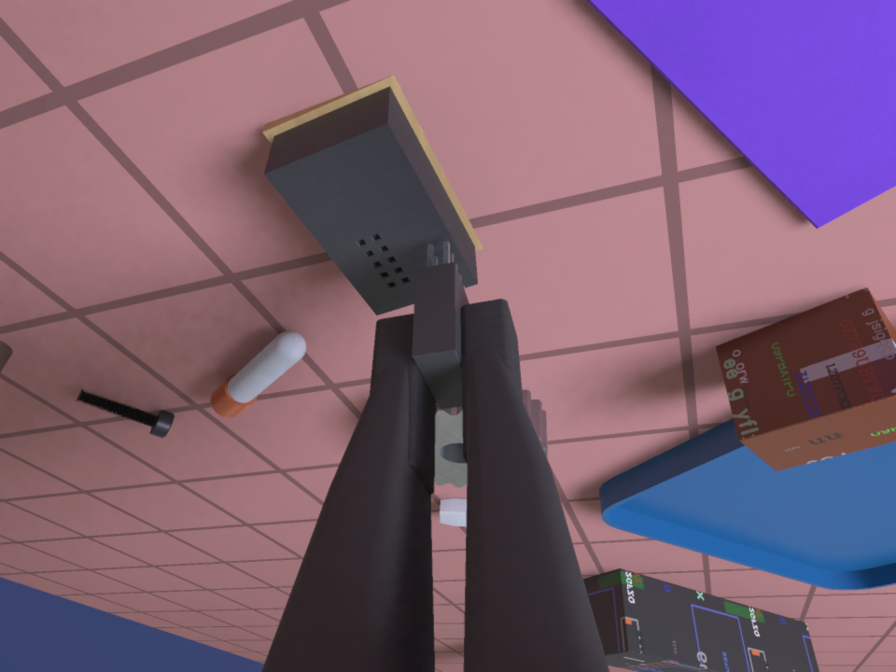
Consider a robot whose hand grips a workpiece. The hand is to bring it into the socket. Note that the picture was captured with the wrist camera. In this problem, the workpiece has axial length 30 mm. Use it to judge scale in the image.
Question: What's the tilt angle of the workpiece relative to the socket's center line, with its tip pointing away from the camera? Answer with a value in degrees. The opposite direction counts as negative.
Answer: -1

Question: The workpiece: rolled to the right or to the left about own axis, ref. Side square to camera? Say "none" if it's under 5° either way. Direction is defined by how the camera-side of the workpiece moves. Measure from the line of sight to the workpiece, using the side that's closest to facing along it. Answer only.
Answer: Left

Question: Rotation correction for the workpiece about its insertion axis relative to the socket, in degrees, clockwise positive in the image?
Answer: -8

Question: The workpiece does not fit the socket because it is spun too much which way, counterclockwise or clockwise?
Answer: clockwise

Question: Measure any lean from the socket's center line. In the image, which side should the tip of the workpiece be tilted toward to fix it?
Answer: Left
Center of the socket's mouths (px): [384, 262]
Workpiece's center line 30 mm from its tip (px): [446, 382]
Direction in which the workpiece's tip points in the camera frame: [0.00, -0.79, 0.62]
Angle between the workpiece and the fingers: 0°
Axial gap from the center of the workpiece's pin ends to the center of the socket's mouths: 2 mm
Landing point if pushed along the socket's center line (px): [446, 261]
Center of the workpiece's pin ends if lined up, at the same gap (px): [383, 268]
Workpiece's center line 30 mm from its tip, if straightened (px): [451, 380]
